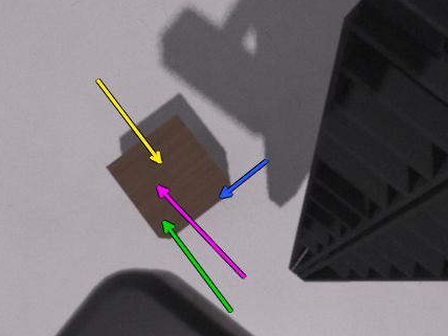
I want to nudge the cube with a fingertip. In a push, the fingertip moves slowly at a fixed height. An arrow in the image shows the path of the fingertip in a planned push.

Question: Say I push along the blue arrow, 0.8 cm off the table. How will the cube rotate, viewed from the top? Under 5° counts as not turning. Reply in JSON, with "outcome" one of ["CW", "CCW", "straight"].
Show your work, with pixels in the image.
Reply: The push goes from (266, 161) to (221, 196).
In the image, it goes mostly left.
The center of mass is at (173, 180). Projected to the push's height, it's at (176, 183).
The push's line passes below the center of mass.
Pushing left, below the center of mass, turns it clockwise.
Answer: {"outcome": "CW"}
